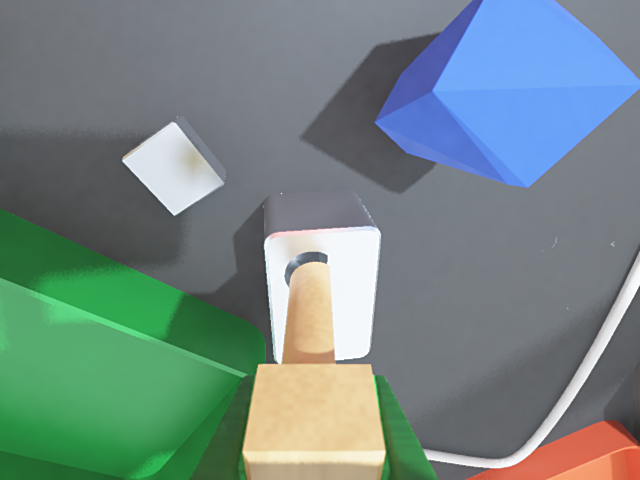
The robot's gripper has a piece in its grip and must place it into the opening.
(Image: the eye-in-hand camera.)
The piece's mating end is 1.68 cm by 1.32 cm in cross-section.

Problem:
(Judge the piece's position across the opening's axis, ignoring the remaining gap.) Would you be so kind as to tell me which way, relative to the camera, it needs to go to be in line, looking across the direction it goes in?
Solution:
Toward the camera

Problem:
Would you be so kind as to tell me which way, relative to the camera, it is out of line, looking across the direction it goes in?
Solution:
Away from the camera

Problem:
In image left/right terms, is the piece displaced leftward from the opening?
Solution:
No

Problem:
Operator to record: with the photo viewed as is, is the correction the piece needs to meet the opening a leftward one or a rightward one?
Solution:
Leftward

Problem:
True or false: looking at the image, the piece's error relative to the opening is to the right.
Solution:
True

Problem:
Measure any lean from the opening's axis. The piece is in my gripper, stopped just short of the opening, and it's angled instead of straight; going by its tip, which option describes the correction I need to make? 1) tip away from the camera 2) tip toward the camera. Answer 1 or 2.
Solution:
2

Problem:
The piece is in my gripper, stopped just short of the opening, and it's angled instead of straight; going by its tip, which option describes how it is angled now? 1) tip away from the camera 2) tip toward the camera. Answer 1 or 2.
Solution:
1

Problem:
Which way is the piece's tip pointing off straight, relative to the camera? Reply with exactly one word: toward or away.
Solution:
away

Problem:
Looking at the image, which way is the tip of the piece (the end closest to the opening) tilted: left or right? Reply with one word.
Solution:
right
